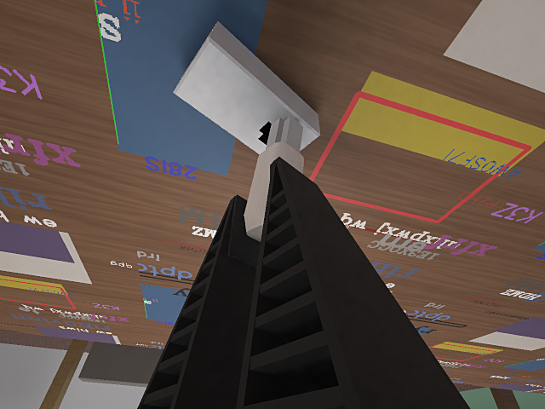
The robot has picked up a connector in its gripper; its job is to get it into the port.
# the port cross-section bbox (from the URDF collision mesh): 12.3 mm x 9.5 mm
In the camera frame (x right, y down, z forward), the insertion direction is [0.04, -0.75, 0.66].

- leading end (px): (286, 129)
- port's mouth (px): (274, 134)
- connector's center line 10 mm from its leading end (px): (283, 147)
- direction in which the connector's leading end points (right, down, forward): [0.15, -0.82, 0.55]
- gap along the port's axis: 0.2 cm
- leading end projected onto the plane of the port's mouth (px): (286, 126)
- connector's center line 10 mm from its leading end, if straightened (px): (286, 145)
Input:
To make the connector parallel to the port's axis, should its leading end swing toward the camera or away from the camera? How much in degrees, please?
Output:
7.8 deg away
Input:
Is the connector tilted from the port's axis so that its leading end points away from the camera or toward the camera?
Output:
toward
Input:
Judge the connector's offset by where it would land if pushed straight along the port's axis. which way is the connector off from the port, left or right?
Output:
right
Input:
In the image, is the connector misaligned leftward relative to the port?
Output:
No
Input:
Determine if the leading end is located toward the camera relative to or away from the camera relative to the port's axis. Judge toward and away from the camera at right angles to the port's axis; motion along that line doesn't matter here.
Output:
toward
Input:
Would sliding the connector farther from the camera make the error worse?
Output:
No
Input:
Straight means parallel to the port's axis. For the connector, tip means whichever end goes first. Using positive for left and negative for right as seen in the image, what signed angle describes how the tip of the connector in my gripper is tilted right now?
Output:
-6.2°
